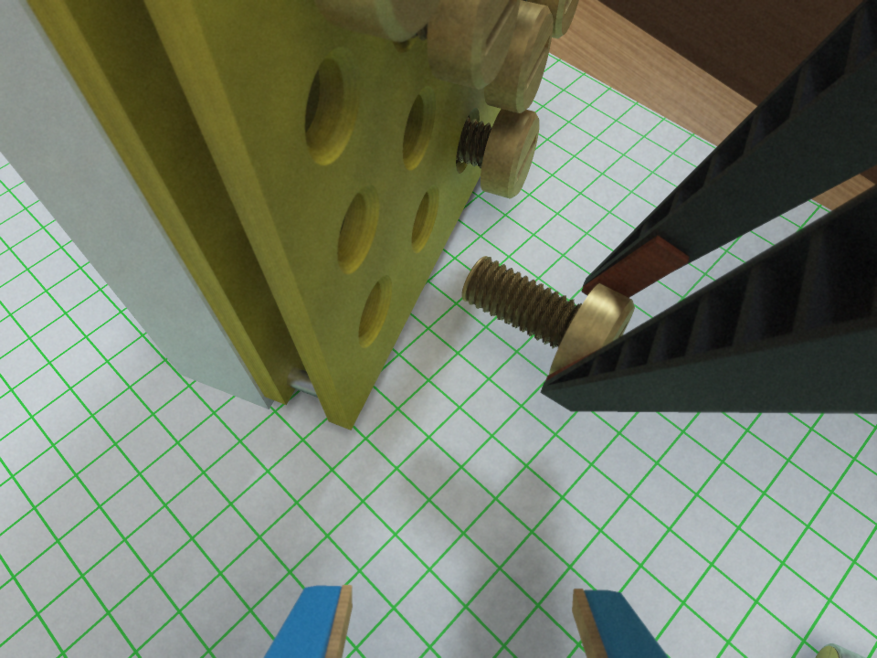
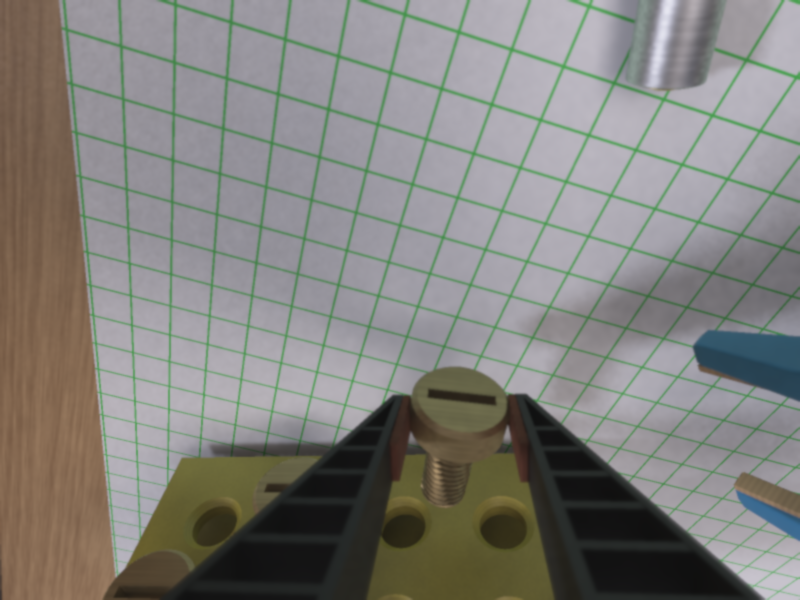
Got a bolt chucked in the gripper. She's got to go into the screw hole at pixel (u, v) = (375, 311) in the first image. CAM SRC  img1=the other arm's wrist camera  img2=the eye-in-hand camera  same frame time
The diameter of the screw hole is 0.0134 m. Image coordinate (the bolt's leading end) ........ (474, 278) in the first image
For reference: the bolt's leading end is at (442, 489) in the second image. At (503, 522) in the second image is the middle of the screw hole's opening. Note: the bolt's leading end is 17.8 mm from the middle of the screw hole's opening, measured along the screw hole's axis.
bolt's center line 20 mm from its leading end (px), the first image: (551, 318)
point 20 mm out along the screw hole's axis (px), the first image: (458, 340)
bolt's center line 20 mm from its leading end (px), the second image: (453, 439)
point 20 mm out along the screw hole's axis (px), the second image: (502, 478)
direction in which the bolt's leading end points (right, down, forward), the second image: [-0.09, 0.81, 0.58]
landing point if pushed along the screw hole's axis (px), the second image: (447, 527)
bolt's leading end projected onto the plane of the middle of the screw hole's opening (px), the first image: (403, 255)

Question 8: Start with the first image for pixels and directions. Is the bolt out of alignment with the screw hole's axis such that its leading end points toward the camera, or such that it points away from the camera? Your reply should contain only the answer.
away

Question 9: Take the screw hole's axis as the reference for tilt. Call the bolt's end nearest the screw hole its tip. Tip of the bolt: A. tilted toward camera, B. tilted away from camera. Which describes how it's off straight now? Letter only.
B

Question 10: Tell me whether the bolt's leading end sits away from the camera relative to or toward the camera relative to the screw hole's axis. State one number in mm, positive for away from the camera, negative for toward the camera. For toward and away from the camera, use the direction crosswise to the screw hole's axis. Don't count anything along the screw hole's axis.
6.8

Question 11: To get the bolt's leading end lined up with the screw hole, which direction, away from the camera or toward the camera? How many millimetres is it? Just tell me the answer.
toward, 6.8 mm
